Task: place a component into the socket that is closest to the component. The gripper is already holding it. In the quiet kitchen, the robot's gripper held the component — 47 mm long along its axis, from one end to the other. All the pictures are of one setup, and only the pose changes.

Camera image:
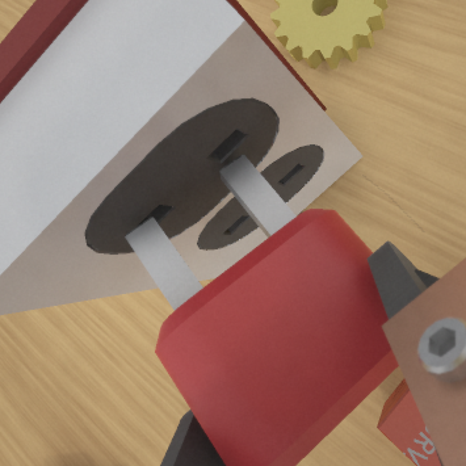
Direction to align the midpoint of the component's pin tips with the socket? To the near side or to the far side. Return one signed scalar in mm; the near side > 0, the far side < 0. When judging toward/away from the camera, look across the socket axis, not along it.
0.9
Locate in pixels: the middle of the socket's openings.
[190, 183]
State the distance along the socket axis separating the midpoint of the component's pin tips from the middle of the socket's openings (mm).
1.3

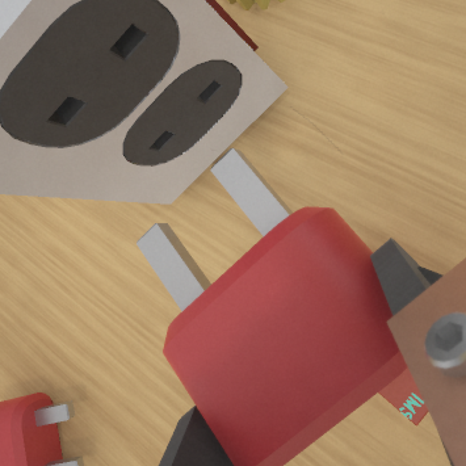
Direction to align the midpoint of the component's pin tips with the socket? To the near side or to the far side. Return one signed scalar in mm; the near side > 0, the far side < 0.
0.0
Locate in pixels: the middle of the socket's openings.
[97, 78]
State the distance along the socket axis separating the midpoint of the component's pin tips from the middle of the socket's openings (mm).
36.3
